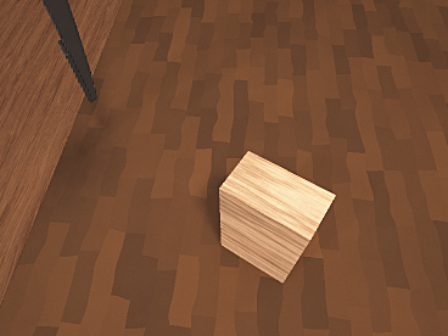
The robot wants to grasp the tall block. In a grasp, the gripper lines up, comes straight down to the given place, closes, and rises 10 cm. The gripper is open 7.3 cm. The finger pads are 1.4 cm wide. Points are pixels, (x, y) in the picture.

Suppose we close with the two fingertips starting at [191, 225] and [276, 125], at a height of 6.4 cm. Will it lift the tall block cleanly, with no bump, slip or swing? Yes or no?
Yes
